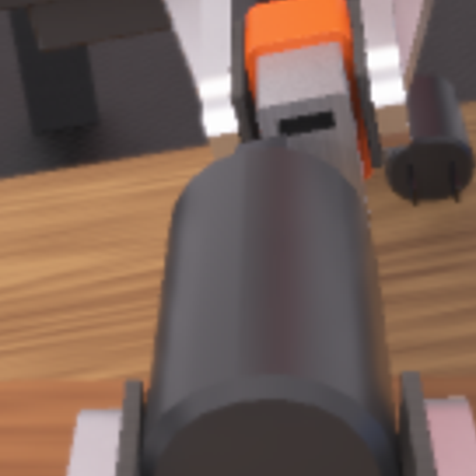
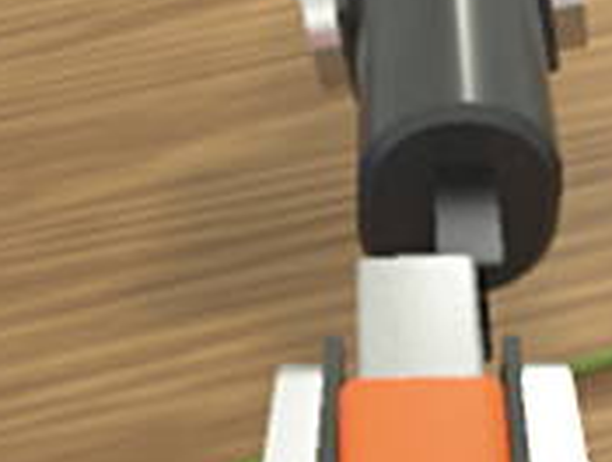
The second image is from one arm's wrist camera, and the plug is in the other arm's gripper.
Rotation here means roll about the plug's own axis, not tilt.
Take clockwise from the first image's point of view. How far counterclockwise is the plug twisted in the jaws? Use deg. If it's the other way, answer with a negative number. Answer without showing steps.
12
